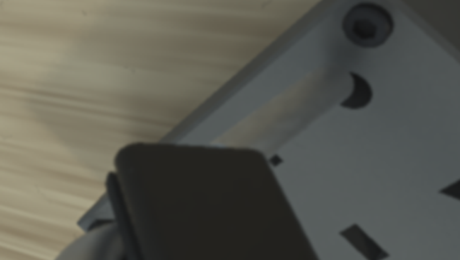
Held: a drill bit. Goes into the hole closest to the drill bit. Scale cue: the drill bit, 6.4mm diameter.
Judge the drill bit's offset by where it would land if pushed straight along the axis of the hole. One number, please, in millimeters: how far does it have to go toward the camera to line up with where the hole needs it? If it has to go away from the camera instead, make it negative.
-2.4 mm
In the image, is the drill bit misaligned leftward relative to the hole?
Yes
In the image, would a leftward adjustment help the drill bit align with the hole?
No
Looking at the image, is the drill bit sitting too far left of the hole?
Yes
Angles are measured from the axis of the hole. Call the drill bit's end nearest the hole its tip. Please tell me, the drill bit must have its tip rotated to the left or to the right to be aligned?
To the left.
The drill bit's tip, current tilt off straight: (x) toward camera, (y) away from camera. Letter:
y
